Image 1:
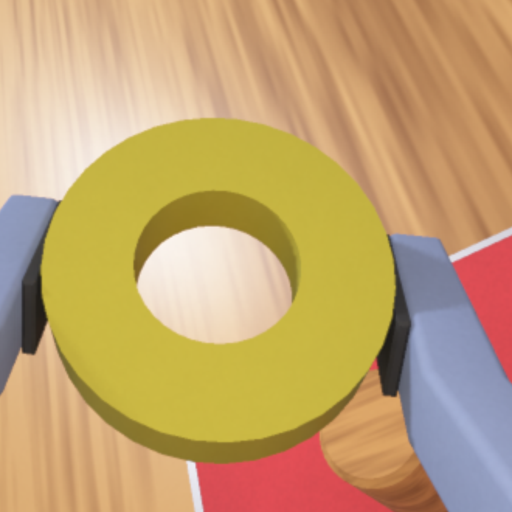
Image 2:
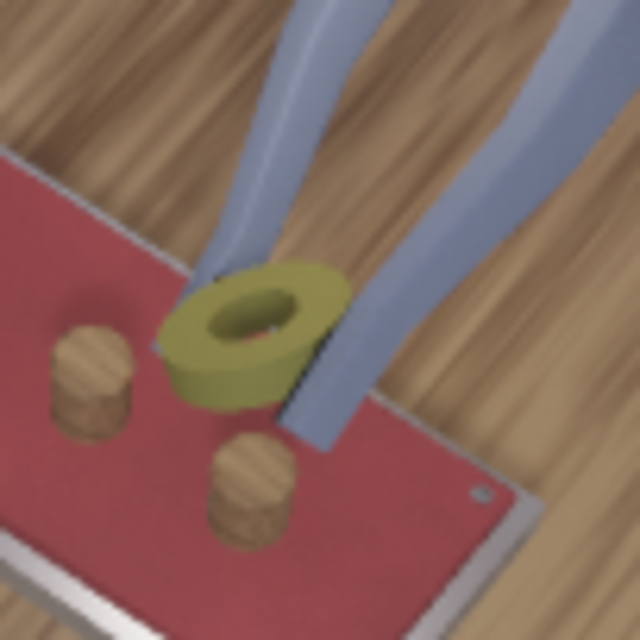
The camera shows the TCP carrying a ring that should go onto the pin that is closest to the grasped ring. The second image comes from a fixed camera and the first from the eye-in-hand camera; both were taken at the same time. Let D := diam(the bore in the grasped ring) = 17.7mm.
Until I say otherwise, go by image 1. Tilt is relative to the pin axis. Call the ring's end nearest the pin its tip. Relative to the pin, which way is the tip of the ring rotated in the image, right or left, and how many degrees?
Left, 33 degrees

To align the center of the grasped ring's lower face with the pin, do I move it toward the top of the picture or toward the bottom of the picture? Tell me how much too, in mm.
1.2 mm down

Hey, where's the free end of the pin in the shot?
(370, 424)

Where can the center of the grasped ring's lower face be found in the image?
(213, 295)

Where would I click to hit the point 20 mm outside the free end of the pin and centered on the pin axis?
(306, 376)

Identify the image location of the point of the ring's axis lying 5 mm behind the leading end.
(215, 277)

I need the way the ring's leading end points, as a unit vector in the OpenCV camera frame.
[0.01, 0.54, 0.84]

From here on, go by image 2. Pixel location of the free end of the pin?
(254, 467)

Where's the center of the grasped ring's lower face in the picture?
(265, 355)

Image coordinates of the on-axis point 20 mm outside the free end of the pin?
(261, 416)

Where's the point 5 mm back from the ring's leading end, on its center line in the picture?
(258, 332)

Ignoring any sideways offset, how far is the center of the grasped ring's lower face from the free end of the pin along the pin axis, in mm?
43.2 mm

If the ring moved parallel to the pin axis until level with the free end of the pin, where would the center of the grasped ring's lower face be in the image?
(249, 470)

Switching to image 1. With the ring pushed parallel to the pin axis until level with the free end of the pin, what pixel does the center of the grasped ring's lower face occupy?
(370, 416)
